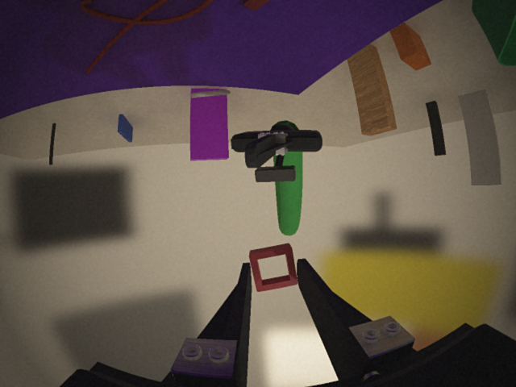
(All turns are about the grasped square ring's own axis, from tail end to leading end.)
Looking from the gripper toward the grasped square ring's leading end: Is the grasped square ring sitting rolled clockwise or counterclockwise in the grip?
counterclockwise
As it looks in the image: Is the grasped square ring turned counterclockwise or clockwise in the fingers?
counterclockwise
